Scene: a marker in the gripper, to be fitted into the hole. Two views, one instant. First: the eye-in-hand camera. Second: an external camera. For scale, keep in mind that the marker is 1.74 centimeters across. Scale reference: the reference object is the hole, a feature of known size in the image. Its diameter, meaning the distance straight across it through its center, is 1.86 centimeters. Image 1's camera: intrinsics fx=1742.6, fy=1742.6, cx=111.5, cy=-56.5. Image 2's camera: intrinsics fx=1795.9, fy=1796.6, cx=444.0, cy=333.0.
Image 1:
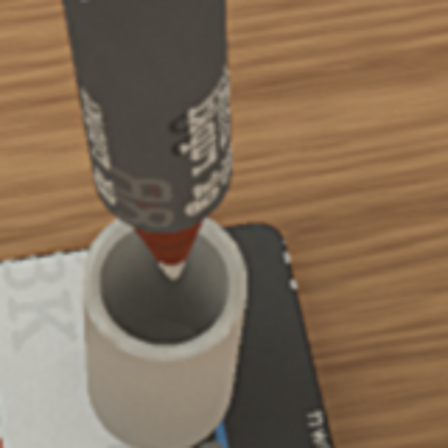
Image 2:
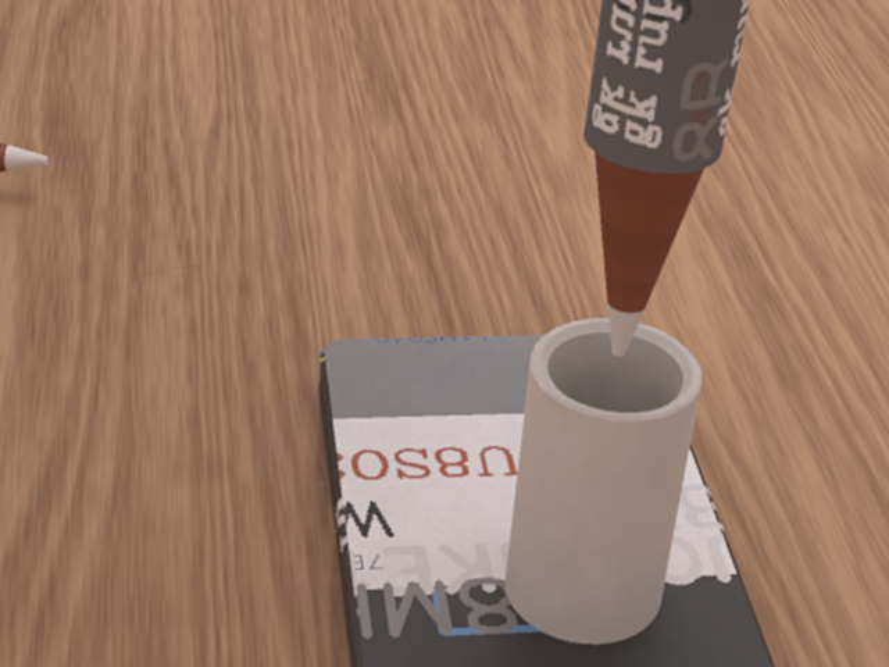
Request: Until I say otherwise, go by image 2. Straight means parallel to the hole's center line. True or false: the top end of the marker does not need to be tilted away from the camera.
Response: True
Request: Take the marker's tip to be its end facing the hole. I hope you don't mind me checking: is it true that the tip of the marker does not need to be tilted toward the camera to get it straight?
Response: Yes
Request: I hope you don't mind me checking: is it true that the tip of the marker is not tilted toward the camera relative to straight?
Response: No
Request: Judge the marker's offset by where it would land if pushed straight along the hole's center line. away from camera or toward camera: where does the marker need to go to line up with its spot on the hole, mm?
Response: away from camera, 1.2 mm
